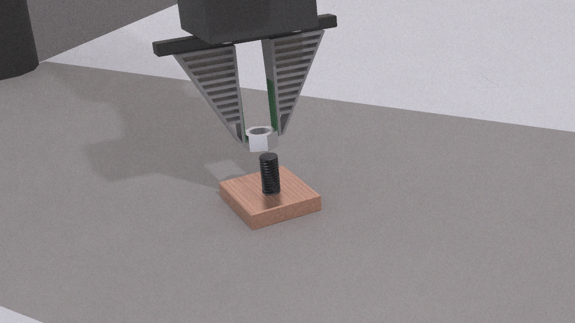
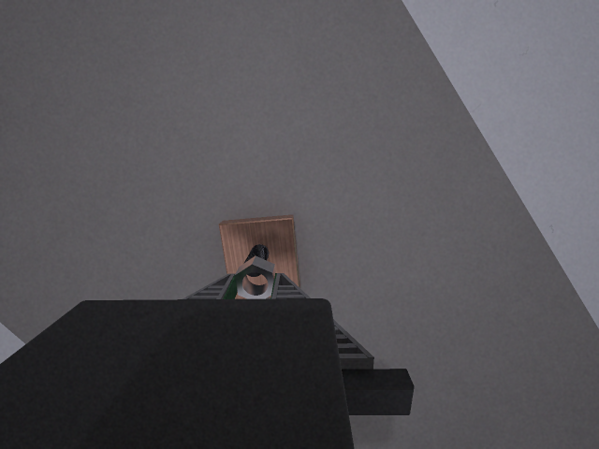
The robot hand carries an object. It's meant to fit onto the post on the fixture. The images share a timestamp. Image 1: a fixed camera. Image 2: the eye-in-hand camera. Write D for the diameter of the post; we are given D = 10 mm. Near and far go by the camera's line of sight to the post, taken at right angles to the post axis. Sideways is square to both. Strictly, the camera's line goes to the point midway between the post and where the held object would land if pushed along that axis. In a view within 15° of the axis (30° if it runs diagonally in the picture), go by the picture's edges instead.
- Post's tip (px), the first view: [268, 155]
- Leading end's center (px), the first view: [260, 146]
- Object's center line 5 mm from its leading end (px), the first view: [260, 137]
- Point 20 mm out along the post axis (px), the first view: [265, 119]
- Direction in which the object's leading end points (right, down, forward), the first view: [0.08, 0.93, 0.35]
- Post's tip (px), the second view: [253, 267]
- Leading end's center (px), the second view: [258, 274]
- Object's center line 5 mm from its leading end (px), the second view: [256, 280]
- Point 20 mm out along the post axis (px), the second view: [244, 287]
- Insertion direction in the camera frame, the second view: [0.01, -0.24, 0.97]
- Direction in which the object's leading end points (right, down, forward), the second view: [0.03, -0.31, 0.95]
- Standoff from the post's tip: 5 mm
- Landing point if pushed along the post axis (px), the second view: [260, 269]
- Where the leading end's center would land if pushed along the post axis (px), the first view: [261, 156]
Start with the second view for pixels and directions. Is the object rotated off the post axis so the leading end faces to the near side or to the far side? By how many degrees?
4 degrees to the near side
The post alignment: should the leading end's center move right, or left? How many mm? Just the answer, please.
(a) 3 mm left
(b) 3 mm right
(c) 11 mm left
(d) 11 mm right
a
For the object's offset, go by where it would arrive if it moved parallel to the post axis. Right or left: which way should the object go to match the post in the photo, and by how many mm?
Left, 3 mm
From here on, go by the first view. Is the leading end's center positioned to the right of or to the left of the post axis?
Left
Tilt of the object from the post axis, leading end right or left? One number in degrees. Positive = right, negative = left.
0
